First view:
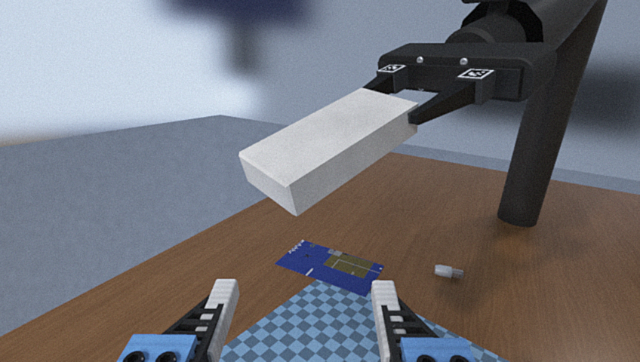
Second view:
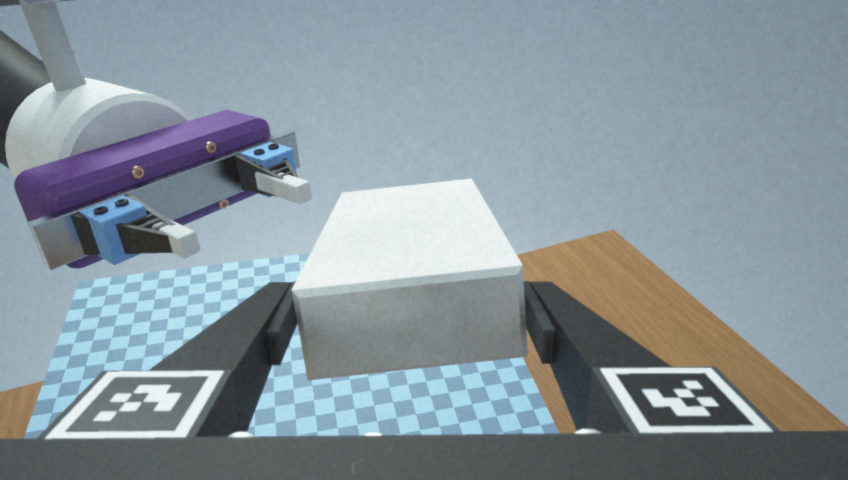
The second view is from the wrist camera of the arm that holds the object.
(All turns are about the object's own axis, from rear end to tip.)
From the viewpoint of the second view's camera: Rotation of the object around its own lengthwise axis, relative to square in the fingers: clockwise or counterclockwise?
counterclockwise

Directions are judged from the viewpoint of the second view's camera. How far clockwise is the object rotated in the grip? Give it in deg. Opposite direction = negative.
-6
